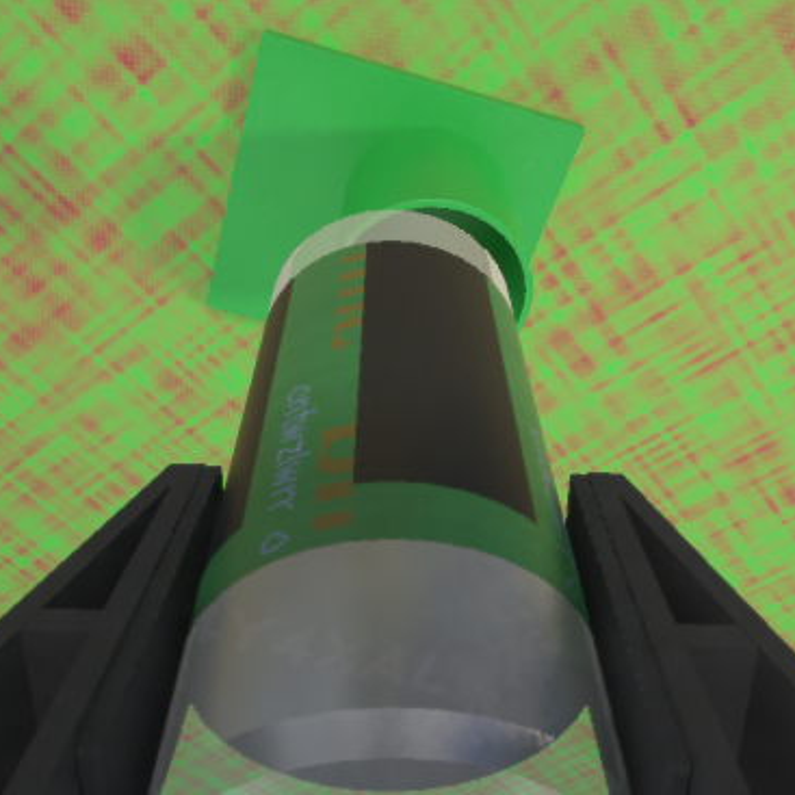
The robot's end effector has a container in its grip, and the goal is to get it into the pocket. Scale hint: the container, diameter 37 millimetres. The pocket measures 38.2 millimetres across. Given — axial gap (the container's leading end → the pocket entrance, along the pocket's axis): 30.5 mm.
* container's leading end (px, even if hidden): (390, 310)
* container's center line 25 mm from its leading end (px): (390, 414)
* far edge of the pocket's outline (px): (430, 372)
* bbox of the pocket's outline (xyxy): [336, 207, 525, 372]
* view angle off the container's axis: 33°
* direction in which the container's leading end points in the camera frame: [-0.01, -0.50, 0.86]
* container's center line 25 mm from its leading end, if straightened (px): (386, 409)
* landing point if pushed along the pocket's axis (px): (394, 228)
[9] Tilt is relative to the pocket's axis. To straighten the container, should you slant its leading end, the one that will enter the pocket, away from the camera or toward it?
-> away
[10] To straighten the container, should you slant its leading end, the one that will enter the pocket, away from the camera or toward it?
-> away
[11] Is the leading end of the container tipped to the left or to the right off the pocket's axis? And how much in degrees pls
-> 1° left
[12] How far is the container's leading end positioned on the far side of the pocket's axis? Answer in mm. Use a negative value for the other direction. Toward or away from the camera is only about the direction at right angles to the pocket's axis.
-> -14.6
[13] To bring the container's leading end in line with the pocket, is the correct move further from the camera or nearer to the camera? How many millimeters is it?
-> 14.6 mm further
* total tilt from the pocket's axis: 2°
